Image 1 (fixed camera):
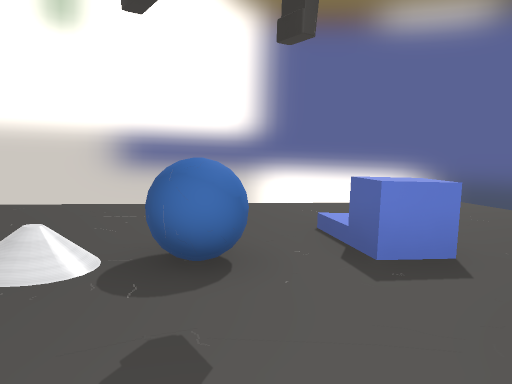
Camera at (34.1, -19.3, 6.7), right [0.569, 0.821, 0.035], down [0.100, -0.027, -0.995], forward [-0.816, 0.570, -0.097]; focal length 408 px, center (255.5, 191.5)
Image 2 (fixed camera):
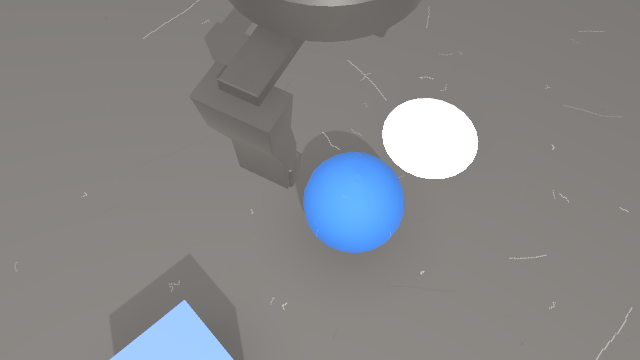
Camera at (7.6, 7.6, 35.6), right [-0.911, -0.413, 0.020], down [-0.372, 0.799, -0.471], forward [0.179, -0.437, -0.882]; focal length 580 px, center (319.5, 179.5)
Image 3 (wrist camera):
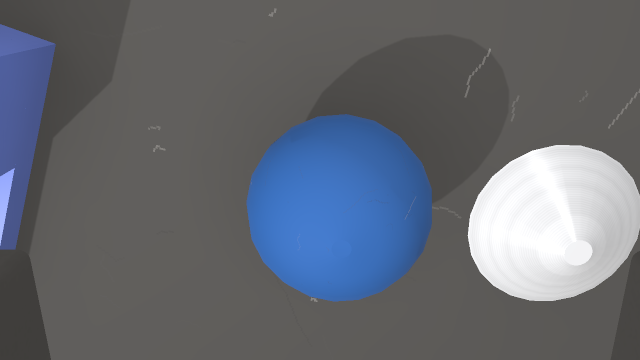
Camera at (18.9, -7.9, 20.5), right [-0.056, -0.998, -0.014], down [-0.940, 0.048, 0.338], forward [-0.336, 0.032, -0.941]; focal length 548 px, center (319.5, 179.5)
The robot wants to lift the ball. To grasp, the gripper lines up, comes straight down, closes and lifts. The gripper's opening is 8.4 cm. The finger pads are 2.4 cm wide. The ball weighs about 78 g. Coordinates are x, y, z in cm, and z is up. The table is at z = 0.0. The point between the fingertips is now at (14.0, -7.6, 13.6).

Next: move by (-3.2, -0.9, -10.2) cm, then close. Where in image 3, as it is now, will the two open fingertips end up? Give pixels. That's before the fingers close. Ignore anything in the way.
(236, 231) and (481, 231)

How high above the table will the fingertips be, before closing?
3.4 cm

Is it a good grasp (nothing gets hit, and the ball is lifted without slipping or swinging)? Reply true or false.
true
